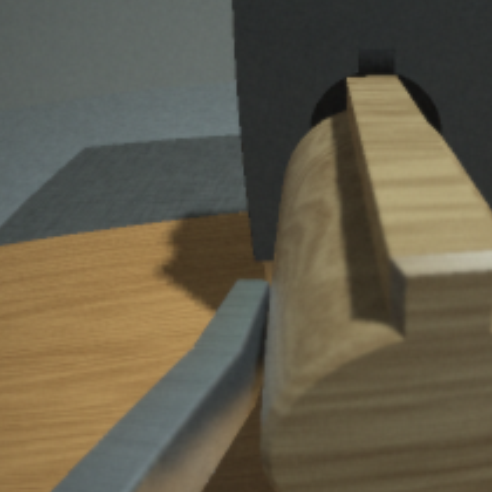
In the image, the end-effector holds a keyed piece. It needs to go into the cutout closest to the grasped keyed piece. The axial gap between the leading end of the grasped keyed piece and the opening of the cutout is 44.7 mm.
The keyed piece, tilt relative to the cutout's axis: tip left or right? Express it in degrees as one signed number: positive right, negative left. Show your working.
Tip at (371, 189)
50 mm back along its center line: (402, 319)
If it were straight, that would be at (371, 321)
The difference has a component of 31.4 px right
At about 6.5 px/mm, that's 31.4 / 6.5 = 4.8 mm
Its tail end leans asin(4.8 / 50) = 6° that way, so its tip points left
=> -6
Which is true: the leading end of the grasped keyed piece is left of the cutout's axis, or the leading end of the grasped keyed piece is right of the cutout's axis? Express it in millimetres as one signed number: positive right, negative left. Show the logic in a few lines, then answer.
Tip at (371, 189), cutout at (375, 135)
Gap along the axis ≈ 44.7 mm
Pushed straight in, it lands at (371, 131)
Its miss has a component of 3.5 px left
Scale that way ≈ 3.25 px/mm
Offset = 3.5 / 3.25 = 1.1 mm
=> -1.1
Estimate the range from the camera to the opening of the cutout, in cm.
16.9 cm
